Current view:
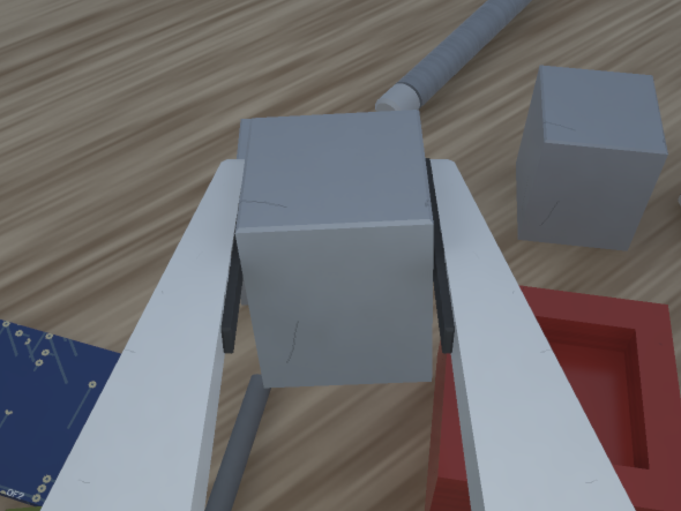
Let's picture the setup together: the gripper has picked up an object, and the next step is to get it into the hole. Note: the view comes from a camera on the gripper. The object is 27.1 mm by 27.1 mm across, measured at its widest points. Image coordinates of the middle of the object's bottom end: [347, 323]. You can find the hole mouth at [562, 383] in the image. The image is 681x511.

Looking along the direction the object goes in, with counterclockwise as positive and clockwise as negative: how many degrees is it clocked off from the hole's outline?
8.6°
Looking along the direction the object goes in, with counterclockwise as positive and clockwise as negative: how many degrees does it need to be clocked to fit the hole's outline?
-8.6°
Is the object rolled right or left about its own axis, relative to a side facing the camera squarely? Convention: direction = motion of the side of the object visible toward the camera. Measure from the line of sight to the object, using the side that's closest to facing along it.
Left
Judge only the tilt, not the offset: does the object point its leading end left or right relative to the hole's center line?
Right
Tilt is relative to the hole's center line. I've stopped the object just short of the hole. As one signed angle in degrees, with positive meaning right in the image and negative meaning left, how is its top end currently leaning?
-6.6°
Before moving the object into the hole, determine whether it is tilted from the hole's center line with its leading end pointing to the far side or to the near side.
Near side
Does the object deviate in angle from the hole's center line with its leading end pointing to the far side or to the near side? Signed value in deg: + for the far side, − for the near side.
-6.0
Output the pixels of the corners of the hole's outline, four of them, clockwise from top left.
[485, 309], [635, 329], [649, 469], [480, 445]
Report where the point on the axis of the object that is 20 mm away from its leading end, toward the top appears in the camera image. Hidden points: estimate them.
[340, 239]
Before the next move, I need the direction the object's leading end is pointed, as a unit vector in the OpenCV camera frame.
[0.06, 0.77, 0.64]
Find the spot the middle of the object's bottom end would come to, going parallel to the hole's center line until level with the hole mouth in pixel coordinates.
[345, 362]
